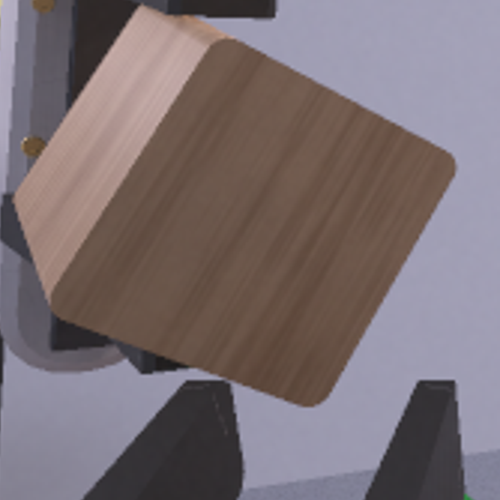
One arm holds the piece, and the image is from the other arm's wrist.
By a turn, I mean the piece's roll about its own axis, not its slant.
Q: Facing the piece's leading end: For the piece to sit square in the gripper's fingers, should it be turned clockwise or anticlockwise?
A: Anticlockwise
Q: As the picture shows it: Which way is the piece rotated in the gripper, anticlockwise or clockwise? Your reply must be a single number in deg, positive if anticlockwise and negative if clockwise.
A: -28
